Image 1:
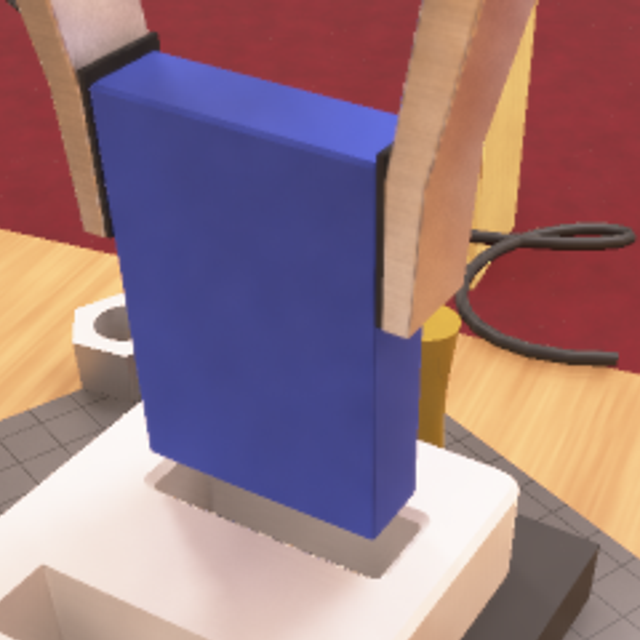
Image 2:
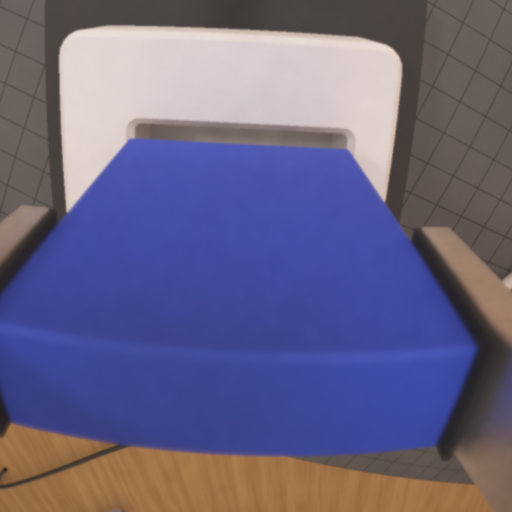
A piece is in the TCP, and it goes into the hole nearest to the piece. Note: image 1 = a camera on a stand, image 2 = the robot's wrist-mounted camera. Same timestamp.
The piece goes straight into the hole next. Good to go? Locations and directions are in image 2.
Yes. It's lined up and straight, so push it straight in.
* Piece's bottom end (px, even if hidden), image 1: (281, 473)
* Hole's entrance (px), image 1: (285, 499)
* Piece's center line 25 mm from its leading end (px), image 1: (274, 377)
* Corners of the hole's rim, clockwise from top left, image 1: (149, 480), (203, 432), (424, 518), (377, 574)
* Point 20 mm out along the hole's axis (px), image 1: (280, 427)
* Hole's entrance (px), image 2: (239, 166)
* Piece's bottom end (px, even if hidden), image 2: (237, 177)
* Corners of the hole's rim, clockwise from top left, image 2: (132, 124), (349, 135), (341, 204), (133, 194)
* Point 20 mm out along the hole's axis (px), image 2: (238, 193)
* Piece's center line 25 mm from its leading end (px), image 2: (235, 217)
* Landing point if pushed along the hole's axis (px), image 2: (237, 167)
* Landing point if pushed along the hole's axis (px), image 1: (282, 500)
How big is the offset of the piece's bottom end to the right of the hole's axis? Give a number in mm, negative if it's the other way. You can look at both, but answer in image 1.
-0.6
